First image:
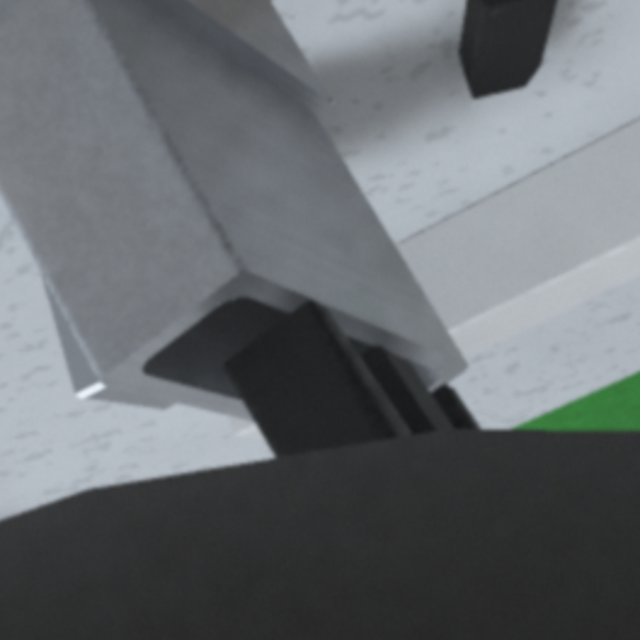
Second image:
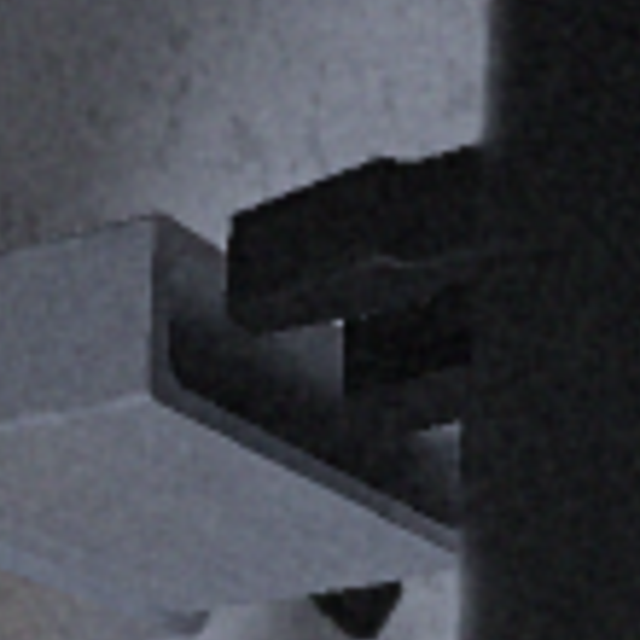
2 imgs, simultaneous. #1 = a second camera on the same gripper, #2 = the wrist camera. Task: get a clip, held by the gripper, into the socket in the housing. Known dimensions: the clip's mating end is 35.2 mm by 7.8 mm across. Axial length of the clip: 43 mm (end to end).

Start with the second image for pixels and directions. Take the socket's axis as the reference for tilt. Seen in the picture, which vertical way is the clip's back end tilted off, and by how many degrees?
Up, 2°
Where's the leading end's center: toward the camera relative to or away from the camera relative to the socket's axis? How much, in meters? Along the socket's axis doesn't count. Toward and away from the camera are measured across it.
away, 0.001 m
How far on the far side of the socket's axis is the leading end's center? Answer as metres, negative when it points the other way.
+0.001
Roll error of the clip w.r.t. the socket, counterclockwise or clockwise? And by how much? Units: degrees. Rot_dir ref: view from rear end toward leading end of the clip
clockwise, 5°
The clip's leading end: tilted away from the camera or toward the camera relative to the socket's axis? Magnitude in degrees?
toward, 1°
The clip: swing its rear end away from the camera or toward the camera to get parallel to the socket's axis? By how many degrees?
toward, 1°
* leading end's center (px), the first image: (353, 379)
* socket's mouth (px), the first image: (311, 373)
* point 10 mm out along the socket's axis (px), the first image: (373, 480)
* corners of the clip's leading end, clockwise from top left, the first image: (219, 366), (310, 297), (457, 390), (385, 442)
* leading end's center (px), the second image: (368, 368)
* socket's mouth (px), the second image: (338, 409)
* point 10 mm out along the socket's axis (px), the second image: (458, 385)
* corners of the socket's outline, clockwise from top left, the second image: (172, 245), (473, 432), (473, 541), (168, 380)
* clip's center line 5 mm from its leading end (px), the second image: (427, 353)
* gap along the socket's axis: 0.002 m
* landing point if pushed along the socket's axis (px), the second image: (338, 374)
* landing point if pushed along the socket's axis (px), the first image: (337, 353)
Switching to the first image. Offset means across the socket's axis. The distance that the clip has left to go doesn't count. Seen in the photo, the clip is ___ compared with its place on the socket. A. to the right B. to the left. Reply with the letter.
A
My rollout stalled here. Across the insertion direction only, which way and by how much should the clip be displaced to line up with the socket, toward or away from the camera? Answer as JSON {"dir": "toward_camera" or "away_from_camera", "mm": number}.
{"dir": "away_from_camera", "mm": 1}
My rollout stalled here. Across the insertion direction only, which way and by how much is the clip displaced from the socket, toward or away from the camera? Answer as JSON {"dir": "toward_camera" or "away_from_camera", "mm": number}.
{"dir": "toward_camera", "mm": 1}
